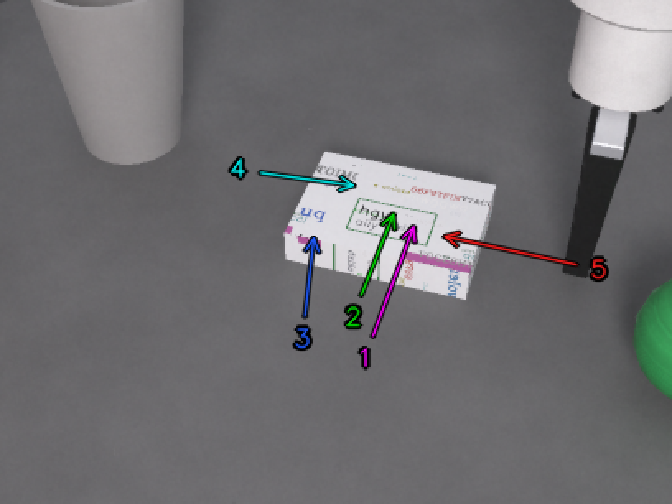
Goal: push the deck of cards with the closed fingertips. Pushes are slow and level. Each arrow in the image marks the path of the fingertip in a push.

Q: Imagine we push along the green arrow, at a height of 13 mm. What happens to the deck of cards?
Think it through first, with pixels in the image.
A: The push goes from (361, 295) to (393, 214).
In the image, it goes mostly up.
The center of mass is at (391, 221). Projected to the push's height, it's at (392, 215).
The push's line passes through the center of mass.
Pushing up, through the center of mass, slides it with almost no turn.
Answer: It slides along with almost no turn.
